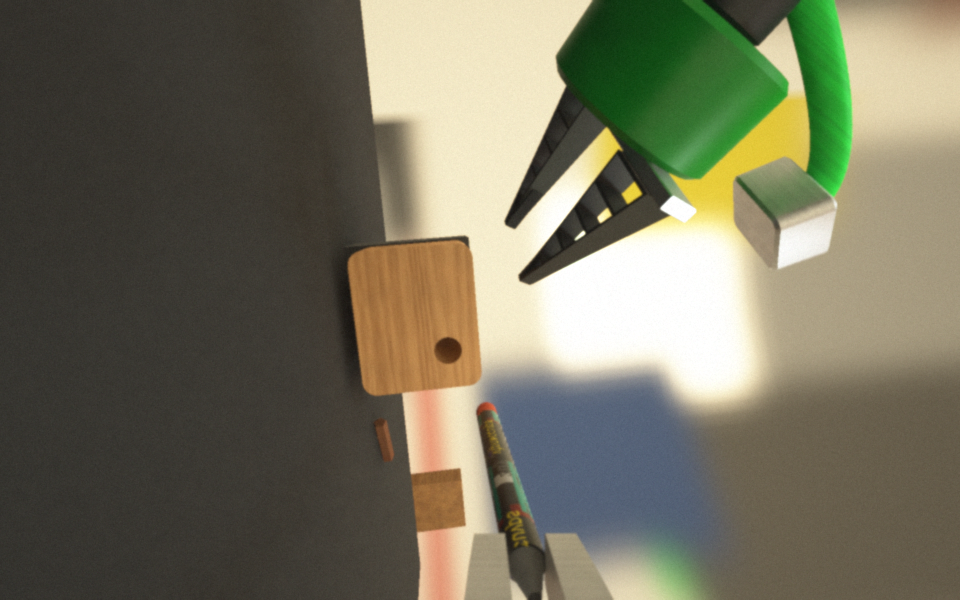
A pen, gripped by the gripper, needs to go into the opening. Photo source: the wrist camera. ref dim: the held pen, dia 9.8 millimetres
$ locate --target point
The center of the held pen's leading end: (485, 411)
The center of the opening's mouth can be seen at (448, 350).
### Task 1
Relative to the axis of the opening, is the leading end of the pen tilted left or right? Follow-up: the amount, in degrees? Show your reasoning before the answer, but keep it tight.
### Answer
Leading end at (485, 411)
50 mm back along its center line: (496, 450)
If it were straight, that would be at (499, 465)
The difference has a component of 1.0 px left
At about 2.64 px/mm, that's 1.0 / 2.64 = 0.4 mm
Its rear end leans asin(0.4 / 50) = 0° that way
Answer: 0°
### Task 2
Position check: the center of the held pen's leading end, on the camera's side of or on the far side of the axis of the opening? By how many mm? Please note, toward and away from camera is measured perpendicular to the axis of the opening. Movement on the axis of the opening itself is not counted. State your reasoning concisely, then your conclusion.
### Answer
Leading end at (485, 411), opening at (448, 350)
Gap along the axis ≈ 51.8 mm
Pushed straight in, it lands at (476, 375)
Its miss has a component of 30.1 px away from the camera
Scale that way ≈ 1.61 px/mm
Offset = 30.1 / 1.61 = 18.7 mm
Answer: Far side, 18.7 mm
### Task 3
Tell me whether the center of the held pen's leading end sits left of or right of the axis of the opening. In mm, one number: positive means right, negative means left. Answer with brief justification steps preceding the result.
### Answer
Leading end at (485, 411), opening at (448, 350)
Gap along the axis ≈ 51.8 mm
Pushed straight in, it lands at (476, 375)
Its miss has a component of 23.7 px right
Scale that way ≈ 1.68 px/mm
Offset = 23.7 / 1.68 = 14.1 mm
Answer: 14.1
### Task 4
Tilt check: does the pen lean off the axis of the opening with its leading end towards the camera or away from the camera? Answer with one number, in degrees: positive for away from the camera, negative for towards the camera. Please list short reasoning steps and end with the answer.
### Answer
If it were straight, the pen would be seen about 24° from end-on
It's seen about 17° from end-on
Its rear end leans 24 - 17 = 7° towards the camera, so its leading end points away from the camera
Answer: 7
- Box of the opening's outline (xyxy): [434, 337, 461, 364]
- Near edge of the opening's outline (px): (445, 337)
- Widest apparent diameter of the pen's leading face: 16 px
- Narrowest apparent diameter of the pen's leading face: 16 px
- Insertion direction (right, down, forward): [-0.09, -0.17, 0.98]
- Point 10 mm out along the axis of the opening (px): (448, 355)
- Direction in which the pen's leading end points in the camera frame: [-0.07, -0.05, 1.00]
